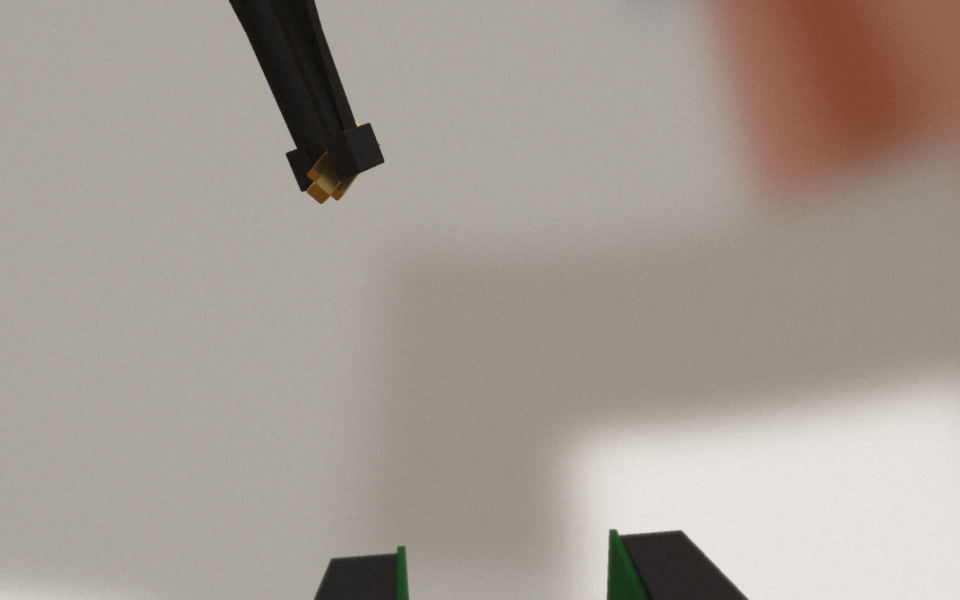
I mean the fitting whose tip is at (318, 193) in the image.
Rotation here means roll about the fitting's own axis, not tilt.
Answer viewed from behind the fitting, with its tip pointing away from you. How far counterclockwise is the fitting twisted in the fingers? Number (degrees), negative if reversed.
-20
